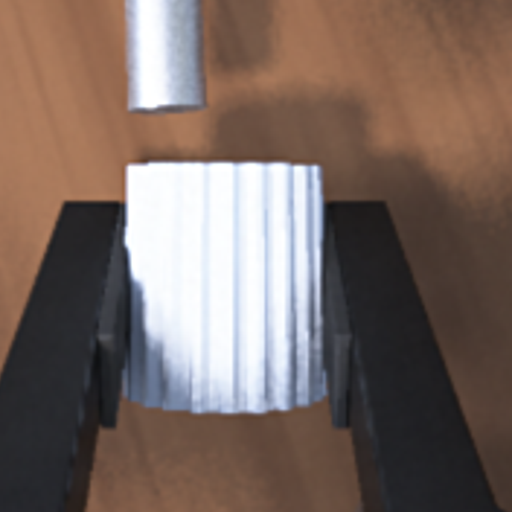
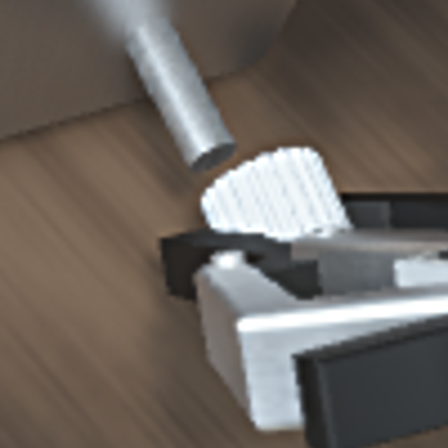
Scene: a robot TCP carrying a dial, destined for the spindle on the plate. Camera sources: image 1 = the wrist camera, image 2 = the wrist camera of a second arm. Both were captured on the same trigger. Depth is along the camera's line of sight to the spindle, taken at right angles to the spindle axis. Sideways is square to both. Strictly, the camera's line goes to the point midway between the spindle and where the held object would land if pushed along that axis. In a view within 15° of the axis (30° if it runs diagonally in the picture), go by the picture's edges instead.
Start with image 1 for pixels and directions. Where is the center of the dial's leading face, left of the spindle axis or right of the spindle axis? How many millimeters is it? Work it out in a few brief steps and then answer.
Leading end at [225, 166], spindle at [167, 109]
Gap along the axis ≈ 6.5 mm
Pushed straight on, it lands at [221, 106]
Its miss has a component of 54.0 px right
Scale that way ≈ 8.96 px/mm
Offset = 54.0 / 8.96 = 6.0 mm
Answer: Right, 6.0 mm
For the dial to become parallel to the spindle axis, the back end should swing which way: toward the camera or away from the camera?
Toward
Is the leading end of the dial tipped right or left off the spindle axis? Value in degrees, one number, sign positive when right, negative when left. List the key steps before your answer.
Leading end at [225, 166]
20 mm back along its center line: [225, 361]
If it were straight, that would be at [235, 362]
The difference has a component of 10.3 px left
At about 9.53 px/mm, that's 10.3 / 9.53 = 1.1 mm
Its back end leans asin(1.1 / 20) = 3° that way, so its leading end points right
Answer: 3
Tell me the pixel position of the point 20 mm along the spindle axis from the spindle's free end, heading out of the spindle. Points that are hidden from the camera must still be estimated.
[175, 299]
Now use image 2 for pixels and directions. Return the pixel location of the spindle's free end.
[212, 158]
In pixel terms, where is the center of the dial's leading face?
[259, 180]
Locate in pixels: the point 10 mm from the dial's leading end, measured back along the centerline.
[280, 229]
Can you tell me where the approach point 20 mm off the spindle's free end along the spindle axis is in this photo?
[262, 253]
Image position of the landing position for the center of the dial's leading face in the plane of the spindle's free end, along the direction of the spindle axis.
[243, 149]
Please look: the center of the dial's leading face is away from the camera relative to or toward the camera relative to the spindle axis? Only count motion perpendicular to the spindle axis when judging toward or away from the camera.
Away
